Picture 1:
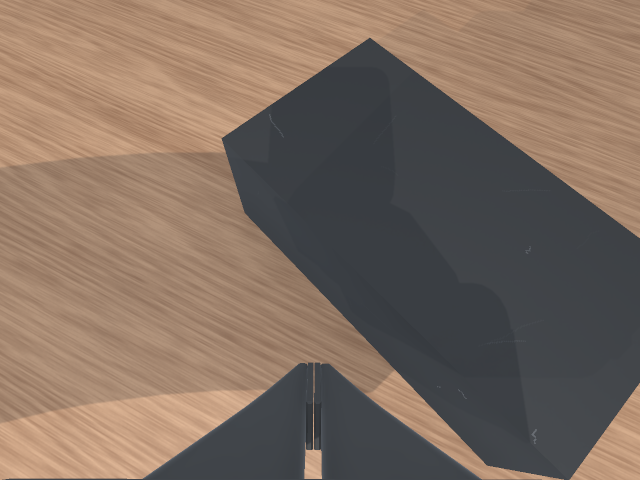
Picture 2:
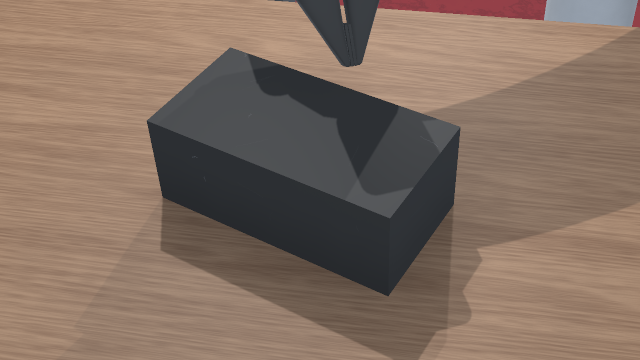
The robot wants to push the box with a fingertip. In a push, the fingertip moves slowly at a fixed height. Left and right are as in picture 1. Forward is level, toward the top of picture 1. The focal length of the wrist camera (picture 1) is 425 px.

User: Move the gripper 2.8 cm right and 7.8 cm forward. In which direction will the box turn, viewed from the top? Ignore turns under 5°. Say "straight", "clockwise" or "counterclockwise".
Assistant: clockwise
